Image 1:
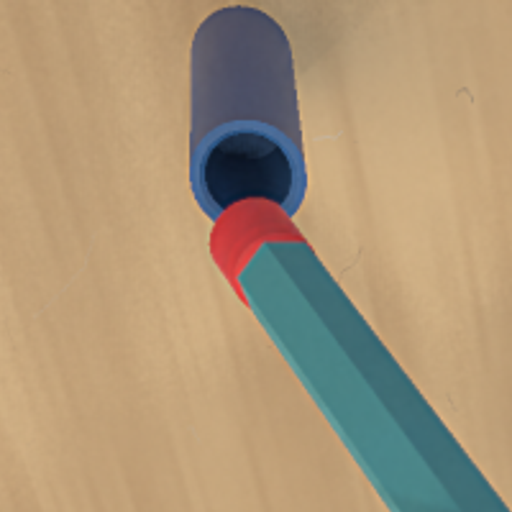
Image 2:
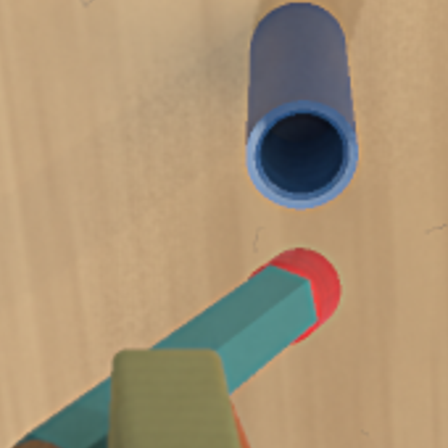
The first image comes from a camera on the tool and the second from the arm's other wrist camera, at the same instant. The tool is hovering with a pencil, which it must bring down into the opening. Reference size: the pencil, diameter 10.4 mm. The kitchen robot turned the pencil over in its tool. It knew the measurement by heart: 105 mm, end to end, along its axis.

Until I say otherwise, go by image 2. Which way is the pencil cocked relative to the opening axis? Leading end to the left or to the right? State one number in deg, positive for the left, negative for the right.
-17
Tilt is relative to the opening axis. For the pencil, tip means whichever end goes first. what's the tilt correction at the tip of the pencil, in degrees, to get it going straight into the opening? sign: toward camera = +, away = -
+10°
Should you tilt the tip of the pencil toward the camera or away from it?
toward
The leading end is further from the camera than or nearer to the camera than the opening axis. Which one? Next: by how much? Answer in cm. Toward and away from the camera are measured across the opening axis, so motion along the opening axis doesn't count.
further, 0.57 cm
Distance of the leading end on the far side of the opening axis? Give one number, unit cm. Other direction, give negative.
0.57
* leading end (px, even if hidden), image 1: x=248, y=234
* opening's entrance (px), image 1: x=248, y=178
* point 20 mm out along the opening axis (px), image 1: x=251, y=234
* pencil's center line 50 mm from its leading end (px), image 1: x=414, y=464
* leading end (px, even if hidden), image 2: x=303, y=287
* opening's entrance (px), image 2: x=301, y=155
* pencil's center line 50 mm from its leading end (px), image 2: x=167, y=391
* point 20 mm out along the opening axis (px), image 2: x=303, y=204
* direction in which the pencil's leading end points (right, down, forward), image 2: [0.40, -0.35, 0.85]
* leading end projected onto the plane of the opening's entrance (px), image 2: x=300, y=194
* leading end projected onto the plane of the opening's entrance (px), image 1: x=243, y=136
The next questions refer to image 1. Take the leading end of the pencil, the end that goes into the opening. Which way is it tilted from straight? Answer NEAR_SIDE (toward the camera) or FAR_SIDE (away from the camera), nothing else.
NEAR_SIDE
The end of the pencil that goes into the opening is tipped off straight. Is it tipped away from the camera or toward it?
toward
